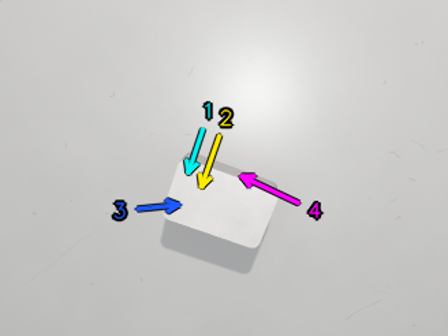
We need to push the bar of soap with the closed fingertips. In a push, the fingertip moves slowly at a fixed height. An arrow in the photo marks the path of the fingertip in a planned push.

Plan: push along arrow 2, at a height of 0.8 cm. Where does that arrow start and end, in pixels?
From (219, 135) to (201, 186)

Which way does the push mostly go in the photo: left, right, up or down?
down

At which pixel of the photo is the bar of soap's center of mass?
(221, 200)

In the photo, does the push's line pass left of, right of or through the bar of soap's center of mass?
Left of it

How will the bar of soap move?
It slides, and turns counterclockwise by about 30° (seen from above).
